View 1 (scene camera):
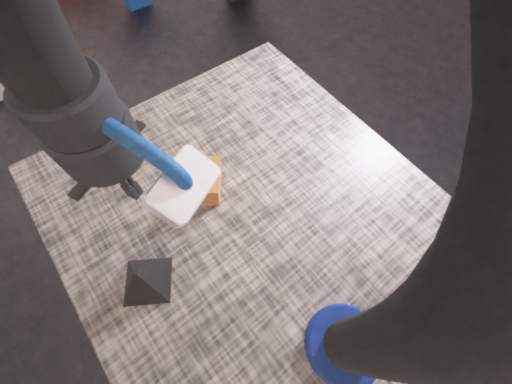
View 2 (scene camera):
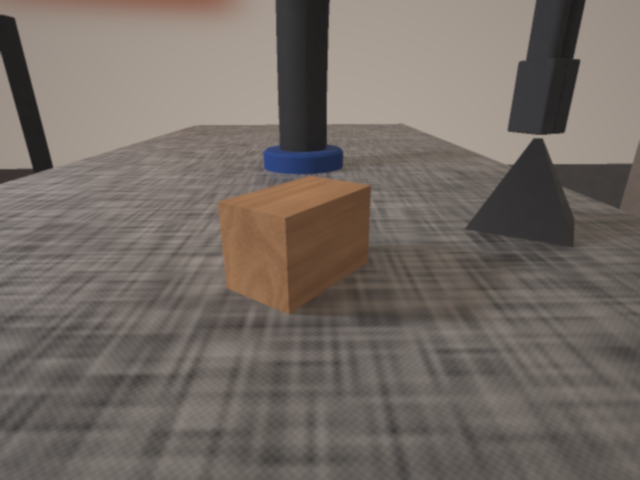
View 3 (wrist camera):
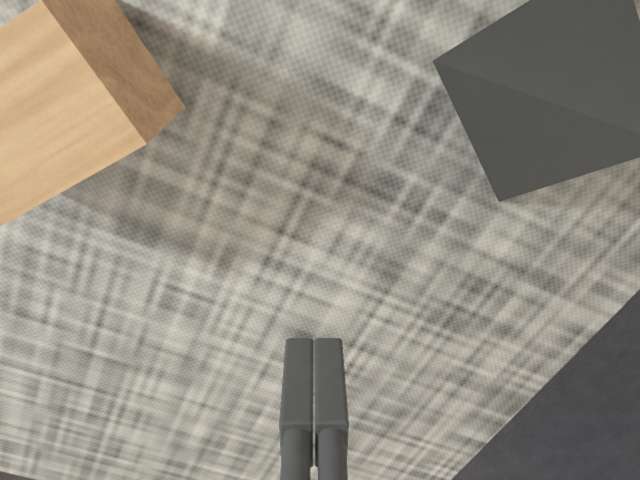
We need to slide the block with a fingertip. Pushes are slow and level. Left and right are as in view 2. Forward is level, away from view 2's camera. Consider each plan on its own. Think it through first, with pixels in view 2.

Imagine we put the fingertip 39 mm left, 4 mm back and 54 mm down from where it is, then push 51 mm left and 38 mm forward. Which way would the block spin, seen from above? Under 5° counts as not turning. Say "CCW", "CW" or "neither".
Center of mass: (301, 235)
Path: (423, 263) to (307, 233)
Looking along the push, its line passes 19 mm right of the center of mass.
Pushing on the right turns it counterclockwise.
Answer: CCW

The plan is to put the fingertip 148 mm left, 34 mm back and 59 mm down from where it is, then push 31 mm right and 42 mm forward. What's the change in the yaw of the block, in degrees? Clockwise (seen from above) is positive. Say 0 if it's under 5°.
Center of mass: (301, 235)
Path: (142, 314) to (248, 264)
Looking along the push, its line passes 17 mm left of the center of mass.
Pushing on the left turns it clockwise.
Answer: 18

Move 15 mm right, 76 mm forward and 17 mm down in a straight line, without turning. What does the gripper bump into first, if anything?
Path of the gripper's tip: (535, 132) to (488, 148)
Height above the table: 66 mm to 49 mm
Nothing is in the way.
Answer: Nothing

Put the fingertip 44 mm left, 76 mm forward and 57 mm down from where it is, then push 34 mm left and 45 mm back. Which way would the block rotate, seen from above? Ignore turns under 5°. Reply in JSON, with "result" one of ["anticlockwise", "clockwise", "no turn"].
Center of mass: (301, 235)
Path: (383, 214) to (331, 241)
The line of the push goes through the center of mass.
That leaves almost no lever to turn it.
Answer: {"result": "no turn"}

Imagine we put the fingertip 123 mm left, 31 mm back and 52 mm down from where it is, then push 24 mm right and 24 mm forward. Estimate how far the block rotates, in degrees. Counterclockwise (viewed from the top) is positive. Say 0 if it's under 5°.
Center of mass: (301, 235)
Path: (210, 292) to (283, 264)
Looking along the push, its line passes 9 mm right of the center of mass.
Pushing on the right turns it counterclockwise.
Answer: 6
